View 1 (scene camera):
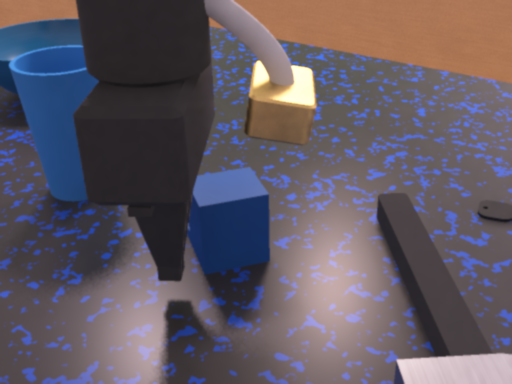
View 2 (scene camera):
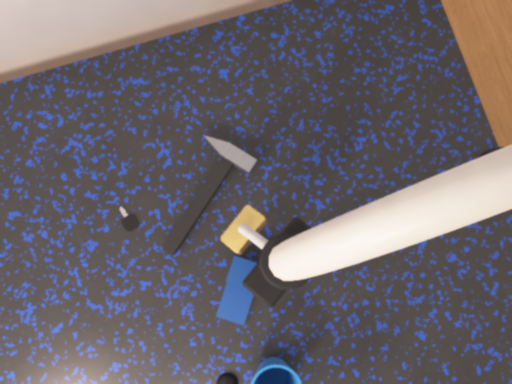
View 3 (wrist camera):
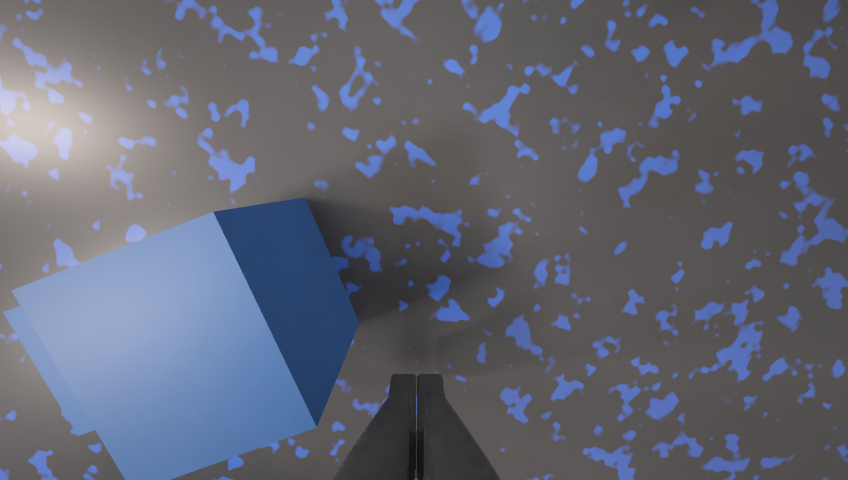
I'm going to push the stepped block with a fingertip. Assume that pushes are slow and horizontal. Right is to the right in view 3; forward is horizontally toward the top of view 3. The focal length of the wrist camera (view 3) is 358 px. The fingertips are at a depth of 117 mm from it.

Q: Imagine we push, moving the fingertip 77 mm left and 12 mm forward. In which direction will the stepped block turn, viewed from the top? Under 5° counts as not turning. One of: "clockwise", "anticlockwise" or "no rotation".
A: clockwise
